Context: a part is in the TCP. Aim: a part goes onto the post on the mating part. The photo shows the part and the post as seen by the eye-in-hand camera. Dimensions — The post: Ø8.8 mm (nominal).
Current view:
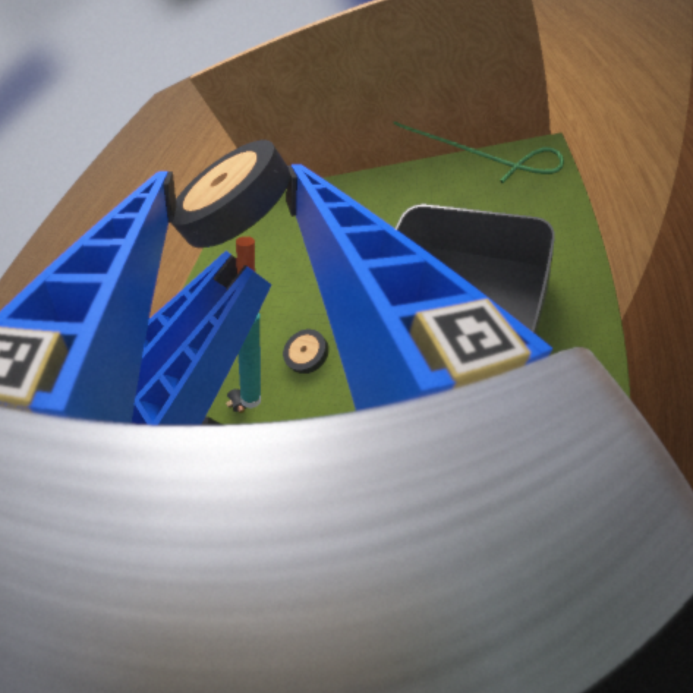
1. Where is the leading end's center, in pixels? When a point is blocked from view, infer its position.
(237, 203)

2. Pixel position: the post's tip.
(245, 241)

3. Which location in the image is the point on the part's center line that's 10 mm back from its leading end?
(223, 186)

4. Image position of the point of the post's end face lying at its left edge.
(235, 241)

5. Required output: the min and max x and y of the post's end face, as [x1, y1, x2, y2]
[235, 236, 254, 246]

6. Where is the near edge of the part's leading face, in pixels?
(238, 236)

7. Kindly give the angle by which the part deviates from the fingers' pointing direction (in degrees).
89°

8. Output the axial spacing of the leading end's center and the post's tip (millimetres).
20 mm

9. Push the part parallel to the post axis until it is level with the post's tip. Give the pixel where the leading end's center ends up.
(239, 243)

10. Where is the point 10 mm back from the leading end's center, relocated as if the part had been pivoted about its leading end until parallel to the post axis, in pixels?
(236, 182)

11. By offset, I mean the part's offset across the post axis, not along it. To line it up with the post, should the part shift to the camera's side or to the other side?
the other side

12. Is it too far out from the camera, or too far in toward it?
Too far in toward the camera, 2 mm.

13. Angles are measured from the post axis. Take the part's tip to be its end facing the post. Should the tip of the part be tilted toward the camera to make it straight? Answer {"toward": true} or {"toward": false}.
{"toward": true}

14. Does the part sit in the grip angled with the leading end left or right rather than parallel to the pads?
right

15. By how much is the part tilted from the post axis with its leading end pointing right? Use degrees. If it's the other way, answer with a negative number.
32

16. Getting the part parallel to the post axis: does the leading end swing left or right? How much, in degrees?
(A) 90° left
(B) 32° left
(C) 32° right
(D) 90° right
B
